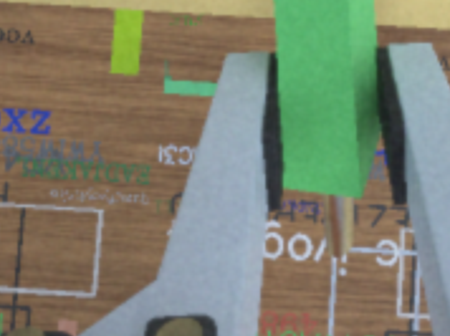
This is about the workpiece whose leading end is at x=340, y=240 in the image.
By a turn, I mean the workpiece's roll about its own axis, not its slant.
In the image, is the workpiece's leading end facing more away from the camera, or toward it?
away
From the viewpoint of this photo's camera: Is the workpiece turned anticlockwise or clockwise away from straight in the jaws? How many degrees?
16° clockwise
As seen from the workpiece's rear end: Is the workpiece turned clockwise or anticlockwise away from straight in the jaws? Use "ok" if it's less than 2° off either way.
clockwise
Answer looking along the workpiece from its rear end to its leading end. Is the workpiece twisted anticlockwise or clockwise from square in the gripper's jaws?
clockwise
